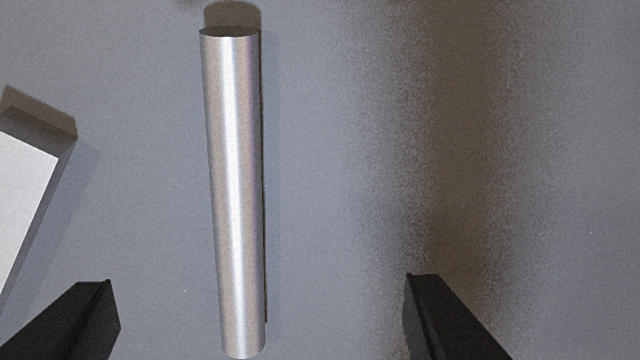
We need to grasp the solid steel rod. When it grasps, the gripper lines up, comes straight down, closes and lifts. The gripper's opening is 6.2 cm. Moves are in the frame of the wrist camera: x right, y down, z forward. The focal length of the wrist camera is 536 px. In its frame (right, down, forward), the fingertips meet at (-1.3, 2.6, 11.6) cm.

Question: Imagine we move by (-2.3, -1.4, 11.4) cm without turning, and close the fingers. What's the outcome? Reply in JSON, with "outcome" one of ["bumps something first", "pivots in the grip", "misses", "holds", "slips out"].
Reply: {"outcome": "holds"}

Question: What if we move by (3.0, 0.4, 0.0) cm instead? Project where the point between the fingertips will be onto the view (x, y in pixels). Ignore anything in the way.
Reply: (400, 317)

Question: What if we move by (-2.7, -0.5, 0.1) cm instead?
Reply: (137, 274)

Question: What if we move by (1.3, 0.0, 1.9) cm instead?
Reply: (322, 283)
